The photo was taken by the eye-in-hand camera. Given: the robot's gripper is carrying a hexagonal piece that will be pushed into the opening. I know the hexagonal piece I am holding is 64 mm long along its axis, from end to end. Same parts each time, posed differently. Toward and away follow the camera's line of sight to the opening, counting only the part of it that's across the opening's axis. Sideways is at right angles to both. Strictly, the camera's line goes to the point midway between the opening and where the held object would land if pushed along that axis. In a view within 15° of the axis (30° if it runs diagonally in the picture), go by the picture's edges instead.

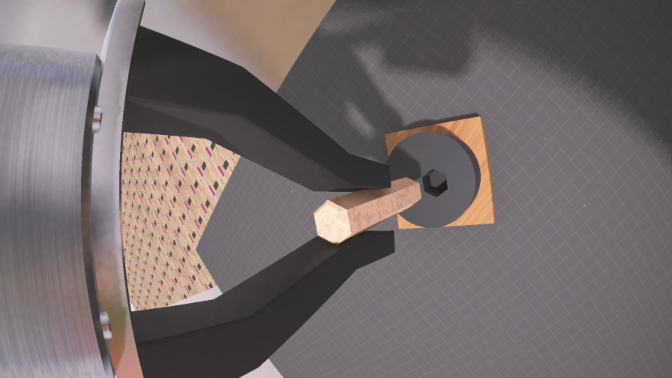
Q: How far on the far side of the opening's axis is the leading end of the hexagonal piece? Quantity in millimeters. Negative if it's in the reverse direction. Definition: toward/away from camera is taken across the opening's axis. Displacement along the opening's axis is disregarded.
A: +4.5

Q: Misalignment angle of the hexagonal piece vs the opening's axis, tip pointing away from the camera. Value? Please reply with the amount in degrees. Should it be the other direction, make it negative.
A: 0

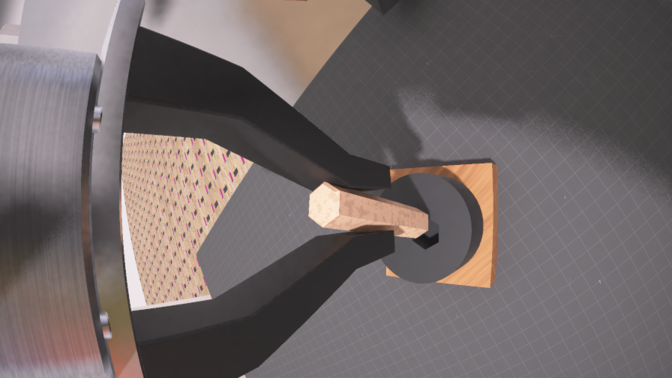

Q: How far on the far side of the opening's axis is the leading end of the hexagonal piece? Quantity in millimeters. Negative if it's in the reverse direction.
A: +1.2

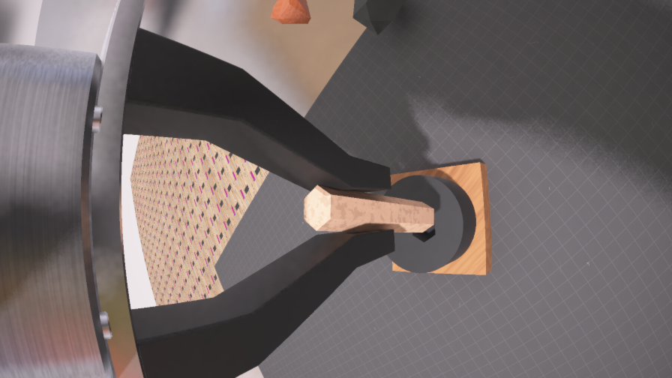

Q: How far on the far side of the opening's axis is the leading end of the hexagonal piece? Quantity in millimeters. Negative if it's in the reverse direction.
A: -11.4

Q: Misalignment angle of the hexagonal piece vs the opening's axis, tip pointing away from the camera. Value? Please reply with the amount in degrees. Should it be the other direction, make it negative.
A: -2

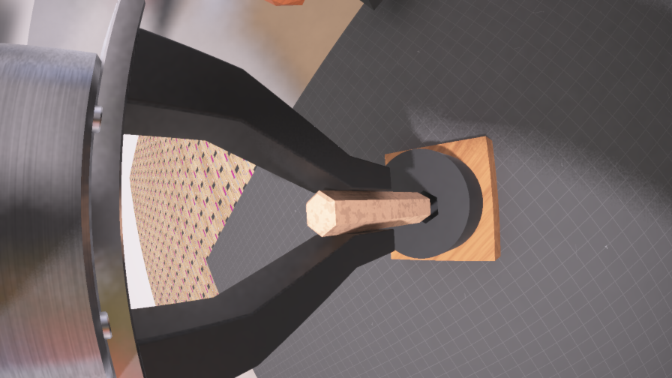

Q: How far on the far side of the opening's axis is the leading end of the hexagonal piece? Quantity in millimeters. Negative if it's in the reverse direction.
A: 0.0

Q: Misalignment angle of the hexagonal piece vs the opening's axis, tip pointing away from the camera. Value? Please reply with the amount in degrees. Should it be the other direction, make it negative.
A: 0

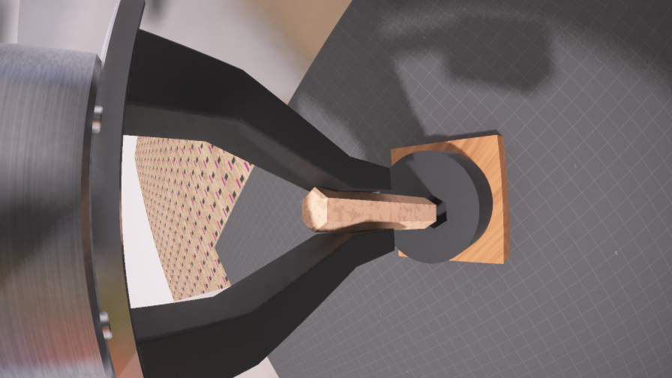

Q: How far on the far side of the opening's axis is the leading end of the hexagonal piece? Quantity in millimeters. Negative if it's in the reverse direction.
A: +1.8

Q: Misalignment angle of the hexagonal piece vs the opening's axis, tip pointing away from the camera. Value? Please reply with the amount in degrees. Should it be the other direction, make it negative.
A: -1

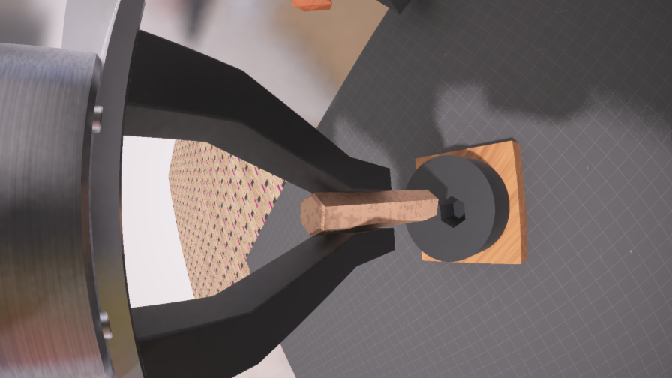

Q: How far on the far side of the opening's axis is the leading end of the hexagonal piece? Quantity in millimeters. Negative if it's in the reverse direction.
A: +3.0

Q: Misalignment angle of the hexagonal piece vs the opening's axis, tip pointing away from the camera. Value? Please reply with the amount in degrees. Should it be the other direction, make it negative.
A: 0

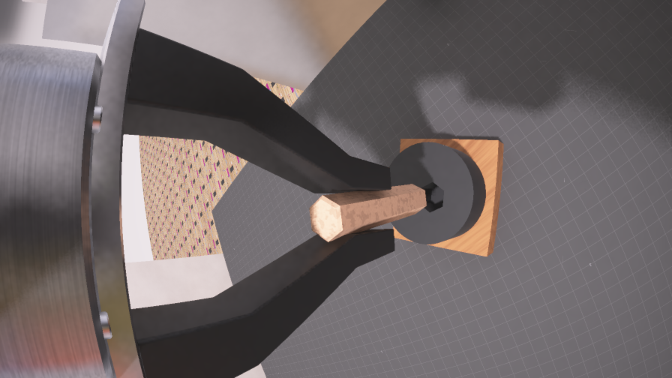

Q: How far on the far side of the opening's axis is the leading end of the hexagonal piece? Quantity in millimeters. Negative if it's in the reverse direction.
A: 0.0

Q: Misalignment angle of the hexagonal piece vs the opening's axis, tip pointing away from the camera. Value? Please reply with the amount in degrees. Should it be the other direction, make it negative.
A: +4

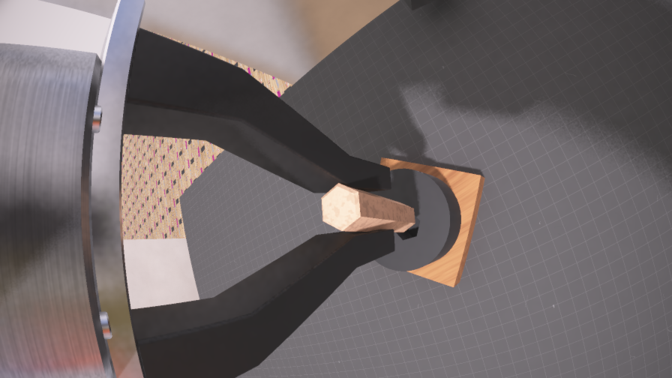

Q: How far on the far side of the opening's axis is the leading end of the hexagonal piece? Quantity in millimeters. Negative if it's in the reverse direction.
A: -3.5

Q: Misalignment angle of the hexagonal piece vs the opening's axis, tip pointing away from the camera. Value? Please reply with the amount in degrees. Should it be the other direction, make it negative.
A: +8
